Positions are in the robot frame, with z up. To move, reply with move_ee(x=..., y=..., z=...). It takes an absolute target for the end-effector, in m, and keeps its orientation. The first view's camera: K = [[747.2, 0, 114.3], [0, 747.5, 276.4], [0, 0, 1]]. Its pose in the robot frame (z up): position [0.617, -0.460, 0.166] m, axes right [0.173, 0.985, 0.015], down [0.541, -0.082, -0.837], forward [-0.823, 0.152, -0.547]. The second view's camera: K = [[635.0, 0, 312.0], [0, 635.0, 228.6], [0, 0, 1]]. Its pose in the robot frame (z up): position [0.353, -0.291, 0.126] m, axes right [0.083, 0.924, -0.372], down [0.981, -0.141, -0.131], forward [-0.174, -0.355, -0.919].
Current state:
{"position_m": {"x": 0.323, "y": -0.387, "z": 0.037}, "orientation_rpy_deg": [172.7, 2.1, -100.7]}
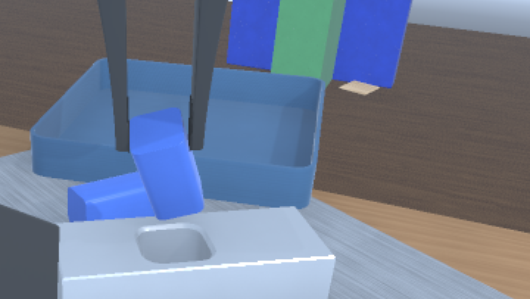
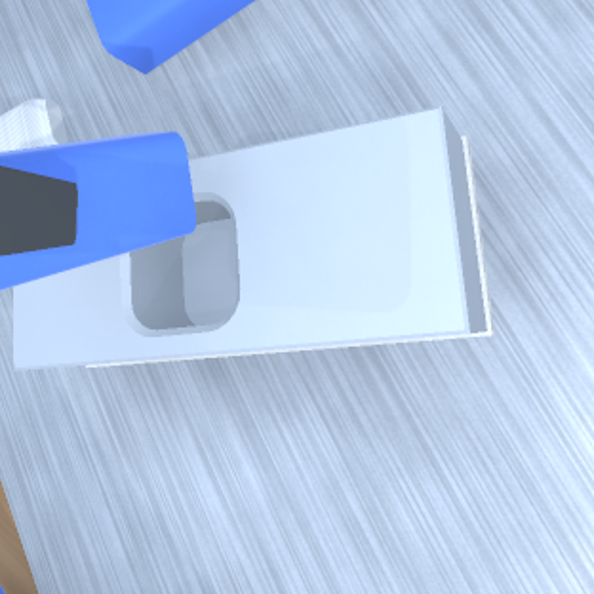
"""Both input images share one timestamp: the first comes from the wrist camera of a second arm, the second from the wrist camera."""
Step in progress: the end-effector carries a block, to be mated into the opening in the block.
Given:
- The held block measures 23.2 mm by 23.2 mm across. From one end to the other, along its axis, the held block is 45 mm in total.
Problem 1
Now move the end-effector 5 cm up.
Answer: move_ee(x=0.323, y=-0.387, z=0.087)
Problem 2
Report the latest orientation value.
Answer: [172.7, 2.1, -100.7]
